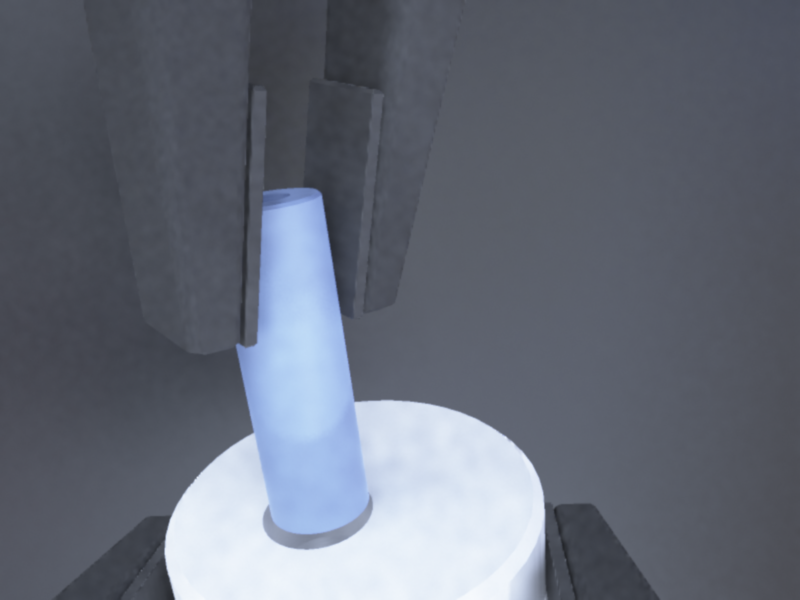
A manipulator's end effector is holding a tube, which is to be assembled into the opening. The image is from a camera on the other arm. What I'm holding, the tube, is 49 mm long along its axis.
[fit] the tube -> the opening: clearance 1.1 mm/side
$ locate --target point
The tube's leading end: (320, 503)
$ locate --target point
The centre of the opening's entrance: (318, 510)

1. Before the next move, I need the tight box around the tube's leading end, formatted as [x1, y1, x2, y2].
[271, 476, 368, 533]
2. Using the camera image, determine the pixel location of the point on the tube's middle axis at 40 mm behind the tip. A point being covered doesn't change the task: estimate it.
(276, 261)
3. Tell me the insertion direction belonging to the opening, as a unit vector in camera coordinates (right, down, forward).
[0.09, 0.92, 0.38]
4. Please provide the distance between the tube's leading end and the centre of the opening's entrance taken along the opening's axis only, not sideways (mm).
2 mm
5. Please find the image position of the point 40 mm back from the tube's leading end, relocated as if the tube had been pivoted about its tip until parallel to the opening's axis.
(281, 266)
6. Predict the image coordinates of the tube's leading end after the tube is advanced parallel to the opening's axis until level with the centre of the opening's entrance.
(321, 512)
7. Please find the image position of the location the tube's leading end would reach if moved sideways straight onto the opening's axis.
(316, 502)
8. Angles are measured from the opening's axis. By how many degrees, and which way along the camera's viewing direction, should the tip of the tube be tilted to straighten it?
5° away from the camera
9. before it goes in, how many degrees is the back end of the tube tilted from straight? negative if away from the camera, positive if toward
-5°
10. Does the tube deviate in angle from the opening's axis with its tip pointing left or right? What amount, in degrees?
Right, 1°
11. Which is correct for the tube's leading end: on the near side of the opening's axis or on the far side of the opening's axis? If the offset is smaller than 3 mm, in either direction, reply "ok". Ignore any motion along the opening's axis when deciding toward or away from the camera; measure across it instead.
ok
